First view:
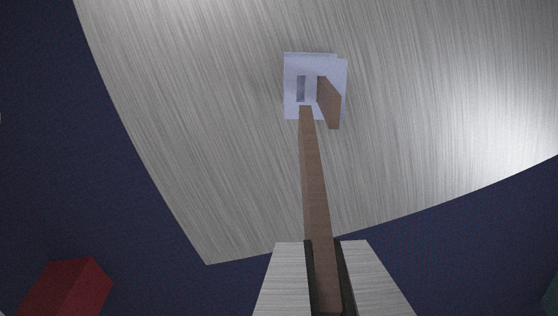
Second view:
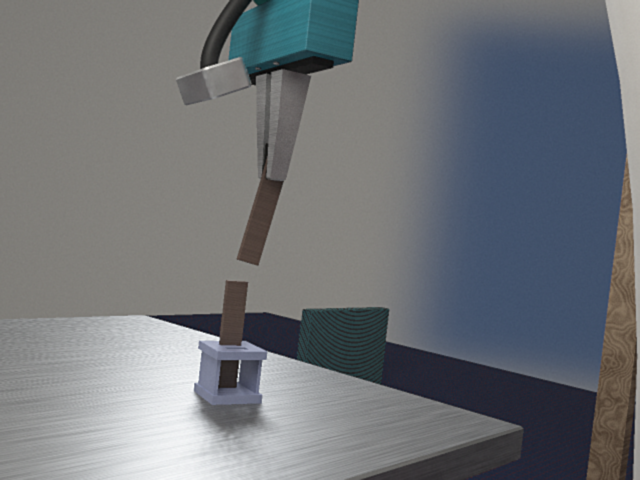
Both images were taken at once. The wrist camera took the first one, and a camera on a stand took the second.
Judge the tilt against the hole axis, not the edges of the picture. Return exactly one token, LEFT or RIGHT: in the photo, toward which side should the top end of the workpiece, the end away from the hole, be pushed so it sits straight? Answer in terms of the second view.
LEFT

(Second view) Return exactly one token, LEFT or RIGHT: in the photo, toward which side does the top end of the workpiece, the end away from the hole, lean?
RIGHT

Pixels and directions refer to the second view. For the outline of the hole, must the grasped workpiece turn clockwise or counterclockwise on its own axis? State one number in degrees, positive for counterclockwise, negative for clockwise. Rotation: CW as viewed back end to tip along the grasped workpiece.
0

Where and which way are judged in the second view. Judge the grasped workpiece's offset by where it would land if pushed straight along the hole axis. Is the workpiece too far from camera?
No

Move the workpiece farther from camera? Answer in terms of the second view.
Yes

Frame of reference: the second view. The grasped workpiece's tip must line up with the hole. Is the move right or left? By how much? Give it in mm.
1 mm left

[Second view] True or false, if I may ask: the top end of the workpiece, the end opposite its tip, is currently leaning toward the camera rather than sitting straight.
False

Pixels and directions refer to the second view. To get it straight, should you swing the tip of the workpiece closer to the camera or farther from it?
farther
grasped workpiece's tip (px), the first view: (304, 122)
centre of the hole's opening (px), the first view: (301, 88)
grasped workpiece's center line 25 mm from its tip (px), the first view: (308, 155)
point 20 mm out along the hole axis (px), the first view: (303, 95)
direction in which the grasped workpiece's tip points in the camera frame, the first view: [0.01, -0.62, 0.79]
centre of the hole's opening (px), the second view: (236, 348)
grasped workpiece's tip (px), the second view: (247, 262)
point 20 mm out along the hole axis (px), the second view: (239, 324)
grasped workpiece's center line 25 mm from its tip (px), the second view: (256, 234)
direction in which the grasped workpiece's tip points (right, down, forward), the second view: [-0.28, 0.96, -0.07]
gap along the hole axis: 73 mm
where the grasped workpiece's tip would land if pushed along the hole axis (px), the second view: (237, 349)
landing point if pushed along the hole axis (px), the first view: (295, 87)

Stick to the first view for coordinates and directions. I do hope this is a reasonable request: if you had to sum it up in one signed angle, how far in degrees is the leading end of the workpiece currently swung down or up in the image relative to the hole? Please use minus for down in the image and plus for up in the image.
+11°
